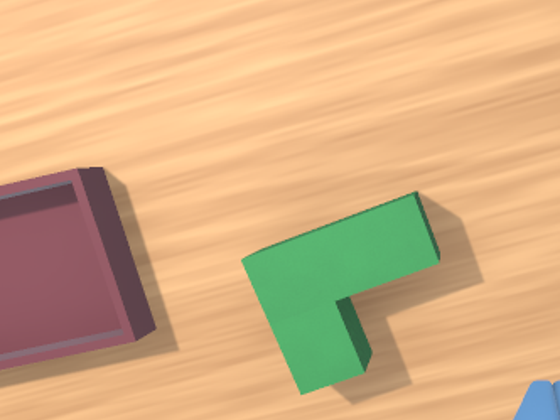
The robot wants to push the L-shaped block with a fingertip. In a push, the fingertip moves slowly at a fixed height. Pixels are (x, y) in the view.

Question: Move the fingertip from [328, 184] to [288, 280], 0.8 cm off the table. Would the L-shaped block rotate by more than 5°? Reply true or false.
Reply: true
